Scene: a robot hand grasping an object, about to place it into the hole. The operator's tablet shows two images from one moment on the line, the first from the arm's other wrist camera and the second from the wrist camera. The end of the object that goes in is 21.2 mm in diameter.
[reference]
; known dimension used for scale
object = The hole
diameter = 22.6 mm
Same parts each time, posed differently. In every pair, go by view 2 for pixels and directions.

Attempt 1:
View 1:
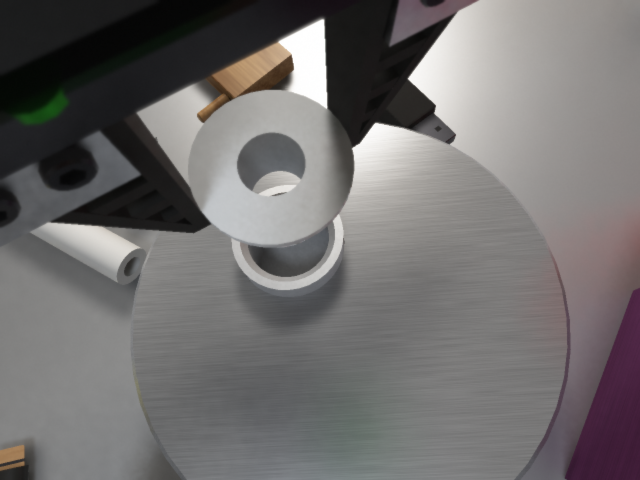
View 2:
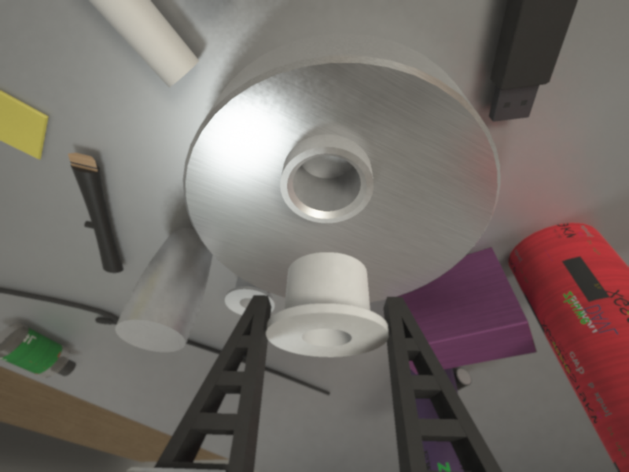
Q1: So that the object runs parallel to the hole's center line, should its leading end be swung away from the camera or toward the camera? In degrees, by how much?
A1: away, 7°
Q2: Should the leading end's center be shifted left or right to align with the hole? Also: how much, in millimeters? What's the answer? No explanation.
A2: left, 1 mm
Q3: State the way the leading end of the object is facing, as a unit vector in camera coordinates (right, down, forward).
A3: [0.03, -0.79, 0.61]
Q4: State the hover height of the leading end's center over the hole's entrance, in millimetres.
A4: 32 mm

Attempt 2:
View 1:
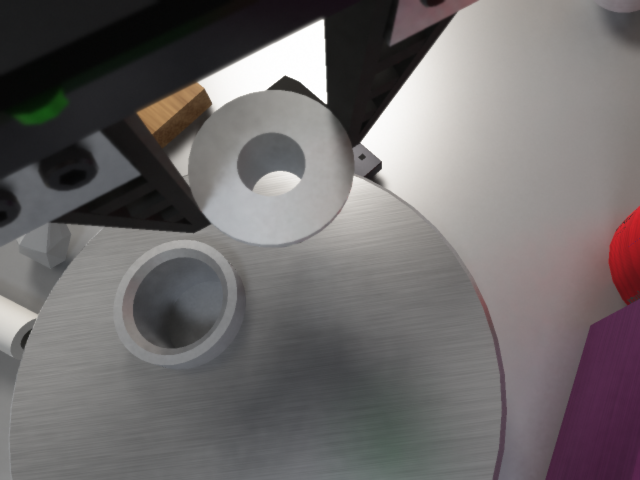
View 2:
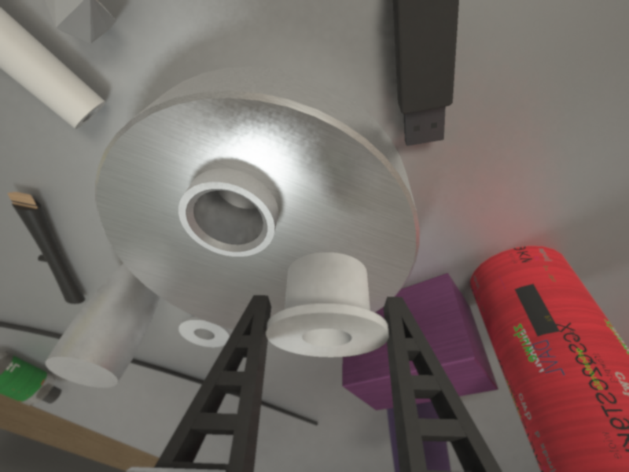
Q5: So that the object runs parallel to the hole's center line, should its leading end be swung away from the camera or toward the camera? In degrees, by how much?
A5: away, 9°
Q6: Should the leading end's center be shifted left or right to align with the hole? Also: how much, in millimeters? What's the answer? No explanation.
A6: left, 32 mm
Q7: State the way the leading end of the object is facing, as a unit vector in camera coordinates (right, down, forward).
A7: [0.03, -0.79, 0.61]
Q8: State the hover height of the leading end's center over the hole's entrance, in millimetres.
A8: 19 mm

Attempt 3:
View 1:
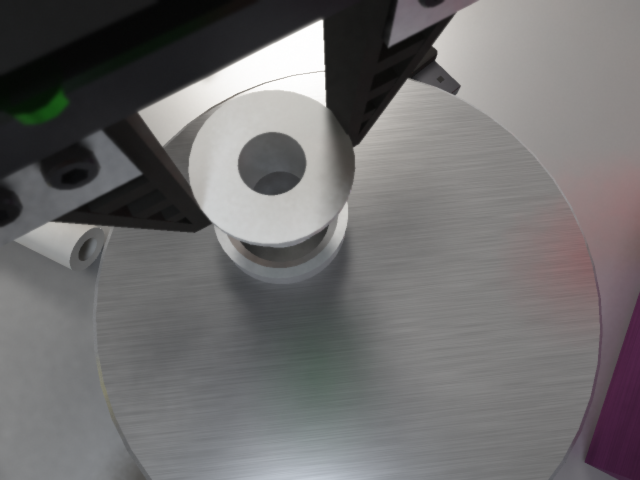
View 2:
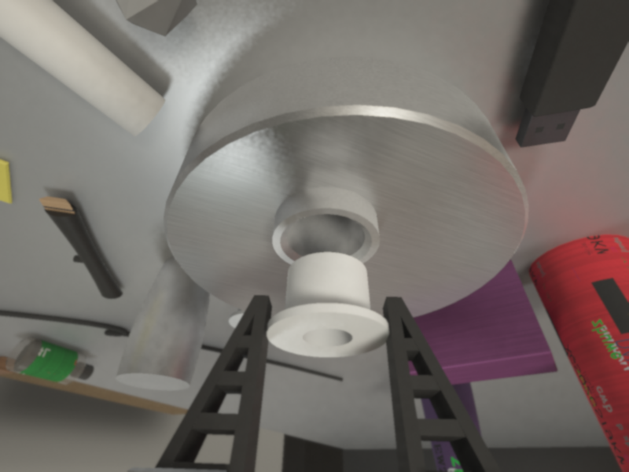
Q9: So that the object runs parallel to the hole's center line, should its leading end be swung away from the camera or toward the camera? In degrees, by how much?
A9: 0°
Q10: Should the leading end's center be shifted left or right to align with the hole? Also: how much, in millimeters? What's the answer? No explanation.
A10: 0 mm
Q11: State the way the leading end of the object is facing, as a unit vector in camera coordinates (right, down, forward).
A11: [0.02, -0.79, 0.62]
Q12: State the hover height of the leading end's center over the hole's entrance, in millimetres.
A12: 10 mm
